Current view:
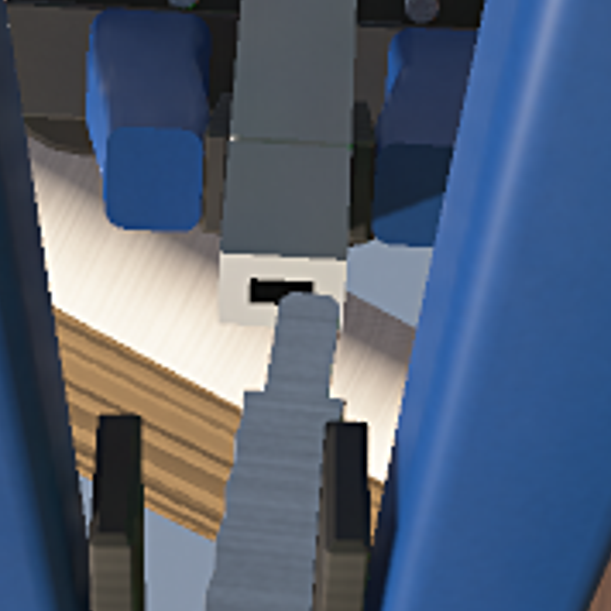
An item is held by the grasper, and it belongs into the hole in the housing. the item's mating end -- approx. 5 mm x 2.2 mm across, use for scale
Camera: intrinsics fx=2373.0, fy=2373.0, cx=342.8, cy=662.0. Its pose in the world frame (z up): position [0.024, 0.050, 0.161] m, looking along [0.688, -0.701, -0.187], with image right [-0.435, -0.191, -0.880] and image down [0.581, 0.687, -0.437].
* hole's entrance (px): [281, 292]
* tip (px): [311, 300]
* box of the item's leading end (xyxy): [292, 291, 331, 309]
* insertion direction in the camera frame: [0.02, -0.77, 0.63]
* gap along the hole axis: 10.9 mm
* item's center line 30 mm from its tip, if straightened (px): [298, 574]
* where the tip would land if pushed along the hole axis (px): [316, 213]

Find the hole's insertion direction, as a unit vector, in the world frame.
[-0.03, -0.98, 0.20]

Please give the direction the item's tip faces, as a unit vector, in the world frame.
[0.02, -0.99, 0.10]

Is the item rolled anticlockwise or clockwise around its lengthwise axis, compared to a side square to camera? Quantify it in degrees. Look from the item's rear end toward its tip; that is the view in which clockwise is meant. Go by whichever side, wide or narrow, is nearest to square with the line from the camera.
anticlockwise, 4.5°

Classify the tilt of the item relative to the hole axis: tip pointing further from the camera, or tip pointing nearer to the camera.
further

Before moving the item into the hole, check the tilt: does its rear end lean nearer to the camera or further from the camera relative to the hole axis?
nearer

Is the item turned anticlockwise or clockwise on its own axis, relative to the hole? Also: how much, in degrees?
anticlockwise, 0.1°

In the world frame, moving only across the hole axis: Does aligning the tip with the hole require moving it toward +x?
yes

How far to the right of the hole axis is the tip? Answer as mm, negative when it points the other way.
2.6

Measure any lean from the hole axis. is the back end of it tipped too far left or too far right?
left

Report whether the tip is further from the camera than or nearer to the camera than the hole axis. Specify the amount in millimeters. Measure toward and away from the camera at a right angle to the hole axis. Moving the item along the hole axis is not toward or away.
nearer, 9.2 mm

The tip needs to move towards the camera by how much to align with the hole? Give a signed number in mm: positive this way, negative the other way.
-9.2
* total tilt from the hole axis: 6.0°
